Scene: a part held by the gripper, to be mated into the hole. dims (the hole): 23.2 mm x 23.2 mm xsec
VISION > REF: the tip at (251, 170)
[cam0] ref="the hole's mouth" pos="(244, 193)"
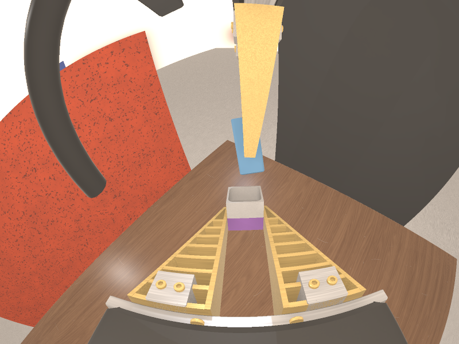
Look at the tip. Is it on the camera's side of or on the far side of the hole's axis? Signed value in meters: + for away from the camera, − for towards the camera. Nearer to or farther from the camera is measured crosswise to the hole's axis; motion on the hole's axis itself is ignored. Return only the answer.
0.018
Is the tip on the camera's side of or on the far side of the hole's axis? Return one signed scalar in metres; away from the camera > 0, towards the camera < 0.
0.018
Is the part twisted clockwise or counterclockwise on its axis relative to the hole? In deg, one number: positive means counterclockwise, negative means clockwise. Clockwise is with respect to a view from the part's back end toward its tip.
0
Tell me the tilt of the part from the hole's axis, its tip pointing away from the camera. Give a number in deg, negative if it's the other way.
-5
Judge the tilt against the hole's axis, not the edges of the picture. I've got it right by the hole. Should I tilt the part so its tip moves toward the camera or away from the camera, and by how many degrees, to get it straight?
Tip away from the camera, 5°
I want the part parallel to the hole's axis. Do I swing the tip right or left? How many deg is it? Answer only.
Left, 7 deg
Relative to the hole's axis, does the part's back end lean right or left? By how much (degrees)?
Left, 7 deg
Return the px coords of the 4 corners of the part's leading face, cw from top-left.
(241, 169), (261, 166), (263, 171), (241, 175)
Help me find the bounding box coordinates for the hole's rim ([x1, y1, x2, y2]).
[227, 186, 261, 202]
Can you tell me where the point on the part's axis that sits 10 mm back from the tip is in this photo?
(250, 158)
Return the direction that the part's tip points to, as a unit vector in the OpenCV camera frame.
[0.17, 0.95, 0.26]
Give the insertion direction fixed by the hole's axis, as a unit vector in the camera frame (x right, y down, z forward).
[0.06, 0.93, 0.35]
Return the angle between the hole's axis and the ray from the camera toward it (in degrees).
62 deg
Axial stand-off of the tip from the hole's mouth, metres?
0.011 m
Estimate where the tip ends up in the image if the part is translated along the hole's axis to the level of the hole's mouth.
(252, 183)
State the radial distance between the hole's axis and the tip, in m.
0.019 m
